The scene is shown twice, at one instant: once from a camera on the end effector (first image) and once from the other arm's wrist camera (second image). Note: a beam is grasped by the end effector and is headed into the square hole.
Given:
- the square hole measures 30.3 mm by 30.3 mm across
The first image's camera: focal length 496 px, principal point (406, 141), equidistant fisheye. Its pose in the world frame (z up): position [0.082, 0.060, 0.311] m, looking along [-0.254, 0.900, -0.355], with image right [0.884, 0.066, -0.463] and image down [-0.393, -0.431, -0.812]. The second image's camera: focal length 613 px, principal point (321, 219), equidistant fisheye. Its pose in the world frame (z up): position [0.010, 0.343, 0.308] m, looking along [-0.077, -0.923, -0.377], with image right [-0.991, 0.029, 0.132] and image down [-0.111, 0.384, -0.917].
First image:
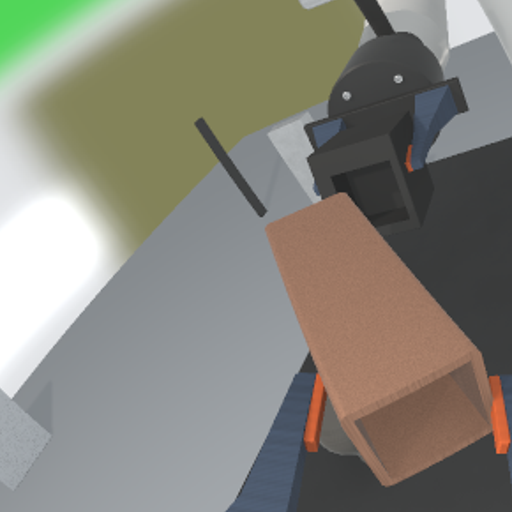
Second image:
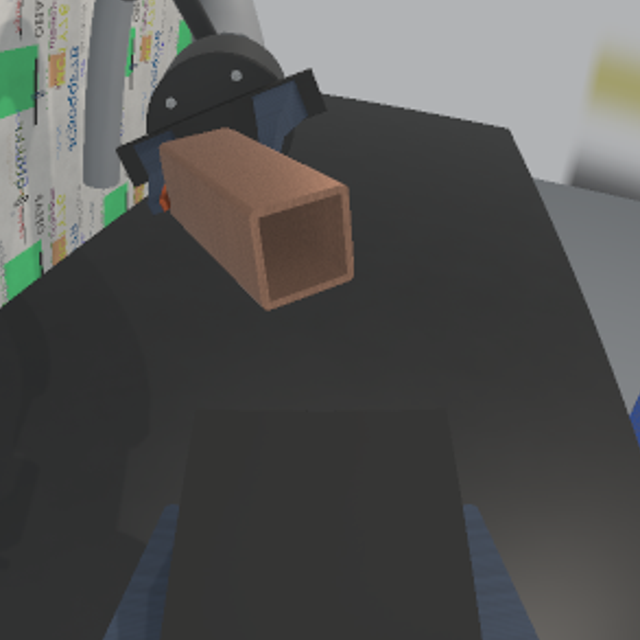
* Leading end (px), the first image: (319, 244)
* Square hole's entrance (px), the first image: (370, 197)
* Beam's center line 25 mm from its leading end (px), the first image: (340, 281)
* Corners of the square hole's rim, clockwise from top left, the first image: (330, 176), (389, 159), (410, 219), (352, 233)
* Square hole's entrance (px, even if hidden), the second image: (309, 488)
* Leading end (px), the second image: (305, 247)
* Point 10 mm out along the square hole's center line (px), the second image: (309, 448)
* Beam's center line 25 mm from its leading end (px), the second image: (266, 219)
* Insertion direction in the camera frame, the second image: [0.00, 0.57, -0.82]
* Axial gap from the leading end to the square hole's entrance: 69 mm
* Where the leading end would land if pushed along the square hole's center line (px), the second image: (298, 466)
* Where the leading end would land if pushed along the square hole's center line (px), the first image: (367, 179)

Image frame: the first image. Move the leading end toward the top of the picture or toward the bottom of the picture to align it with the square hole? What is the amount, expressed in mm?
9 mm down

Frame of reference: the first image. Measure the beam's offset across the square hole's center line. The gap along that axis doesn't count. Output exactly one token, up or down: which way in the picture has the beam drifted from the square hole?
up

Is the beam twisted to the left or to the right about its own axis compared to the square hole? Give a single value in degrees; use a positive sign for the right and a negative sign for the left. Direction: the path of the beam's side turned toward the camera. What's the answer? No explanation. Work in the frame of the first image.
2

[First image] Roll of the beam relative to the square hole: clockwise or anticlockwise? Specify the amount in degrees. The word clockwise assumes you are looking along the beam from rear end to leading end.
2° clockwise

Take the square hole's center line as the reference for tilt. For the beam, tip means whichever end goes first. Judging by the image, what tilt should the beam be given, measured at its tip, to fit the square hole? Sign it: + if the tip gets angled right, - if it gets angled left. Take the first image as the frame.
33°

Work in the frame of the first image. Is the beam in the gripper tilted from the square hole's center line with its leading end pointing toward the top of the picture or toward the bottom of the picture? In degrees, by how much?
2° up

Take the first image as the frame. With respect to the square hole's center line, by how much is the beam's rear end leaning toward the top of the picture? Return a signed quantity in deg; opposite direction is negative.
-2

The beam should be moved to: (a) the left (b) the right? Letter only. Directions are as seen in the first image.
b

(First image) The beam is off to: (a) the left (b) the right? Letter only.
a

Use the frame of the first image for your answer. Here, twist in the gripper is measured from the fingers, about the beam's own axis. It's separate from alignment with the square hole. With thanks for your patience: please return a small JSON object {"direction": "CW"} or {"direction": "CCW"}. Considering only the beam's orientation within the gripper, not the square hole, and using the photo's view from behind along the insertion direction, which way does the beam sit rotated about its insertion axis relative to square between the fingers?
{"direction": "CCW"}

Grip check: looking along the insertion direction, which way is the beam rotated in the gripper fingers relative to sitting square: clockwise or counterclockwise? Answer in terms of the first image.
Counterclockwise

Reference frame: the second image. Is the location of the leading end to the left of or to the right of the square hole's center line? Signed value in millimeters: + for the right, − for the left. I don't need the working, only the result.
-2
